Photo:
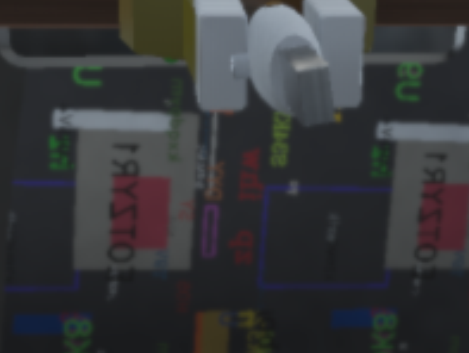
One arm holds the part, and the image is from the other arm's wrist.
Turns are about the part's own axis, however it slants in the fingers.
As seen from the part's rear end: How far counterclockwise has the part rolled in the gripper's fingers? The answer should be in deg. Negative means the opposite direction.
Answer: -9

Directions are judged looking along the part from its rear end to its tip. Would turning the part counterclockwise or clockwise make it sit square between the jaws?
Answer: Counterclockwise

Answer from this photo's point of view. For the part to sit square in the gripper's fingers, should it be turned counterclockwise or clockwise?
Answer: Clockwise
